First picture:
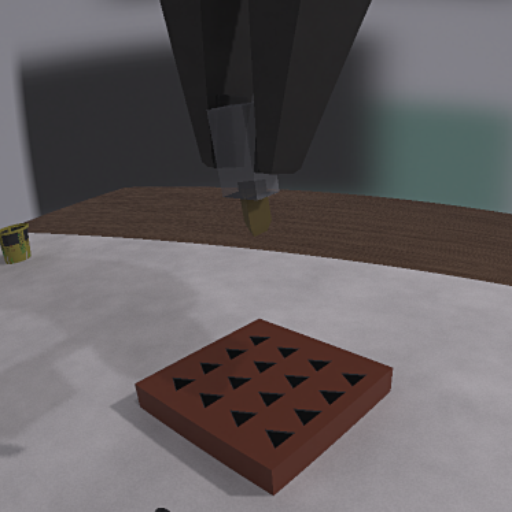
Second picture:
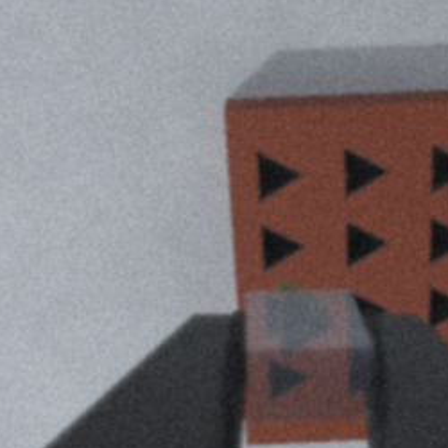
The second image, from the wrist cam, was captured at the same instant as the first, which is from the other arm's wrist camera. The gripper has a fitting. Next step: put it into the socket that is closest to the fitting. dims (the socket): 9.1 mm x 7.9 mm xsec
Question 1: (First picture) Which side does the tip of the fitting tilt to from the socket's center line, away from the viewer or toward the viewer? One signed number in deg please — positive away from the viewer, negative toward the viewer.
3
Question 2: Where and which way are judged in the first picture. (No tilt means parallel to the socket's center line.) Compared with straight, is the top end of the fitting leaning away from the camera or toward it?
Toward
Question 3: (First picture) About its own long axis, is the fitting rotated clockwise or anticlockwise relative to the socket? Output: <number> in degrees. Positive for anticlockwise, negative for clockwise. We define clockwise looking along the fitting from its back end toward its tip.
-2
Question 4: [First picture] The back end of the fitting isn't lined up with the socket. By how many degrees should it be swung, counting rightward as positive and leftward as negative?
+6°
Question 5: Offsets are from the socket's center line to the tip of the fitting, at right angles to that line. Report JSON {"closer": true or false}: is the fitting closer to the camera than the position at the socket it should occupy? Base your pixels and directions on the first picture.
{"closer": false}
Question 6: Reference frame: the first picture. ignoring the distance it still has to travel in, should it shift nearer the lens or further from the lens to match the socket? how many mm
nearer the lens, 1 mm
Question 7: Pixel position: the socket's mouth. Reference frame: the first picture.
(278, 436)
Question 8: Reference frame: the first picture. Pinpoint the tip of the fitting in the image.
(257, 233)
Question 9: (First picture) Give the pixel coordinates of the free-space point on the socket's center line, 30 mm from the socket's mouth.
(274, 358)
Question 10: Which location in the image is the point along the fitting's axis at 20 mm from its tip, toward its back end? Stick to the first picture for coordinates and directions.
(244, 157)
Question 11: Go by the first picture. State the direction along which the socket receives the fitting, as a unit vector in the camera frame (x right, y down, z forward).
[0.03, 0.87, 0.49]
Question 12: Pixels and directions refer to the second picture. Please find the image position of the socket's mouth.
(273, 176)
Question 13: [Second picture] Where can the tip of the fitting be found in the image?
(293, 298)
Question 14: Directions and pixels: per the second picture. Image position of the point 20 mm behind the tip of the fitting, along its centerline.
(302, 344)
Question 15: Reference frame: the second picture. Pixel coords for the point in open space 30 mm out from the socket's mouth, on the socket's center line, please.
(273, 223)
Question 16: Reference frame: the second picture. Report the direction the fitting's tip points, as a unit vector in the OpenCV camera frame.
[-0.06, -0.31, 0.95]
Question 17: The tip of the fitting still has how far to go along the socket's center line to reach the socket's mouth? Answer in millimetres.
67 mm
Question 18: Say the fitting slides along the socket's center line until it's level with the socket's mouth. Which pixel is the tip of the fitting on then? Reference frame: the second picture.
(287, 169)
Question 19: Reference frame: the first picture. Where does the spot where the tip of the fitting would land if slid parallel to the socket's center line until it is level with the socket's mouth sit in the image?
(269, 435)
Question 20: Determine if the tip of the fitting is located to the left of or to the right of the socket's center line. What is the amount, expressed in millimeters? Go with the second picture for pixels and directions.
3 mm right
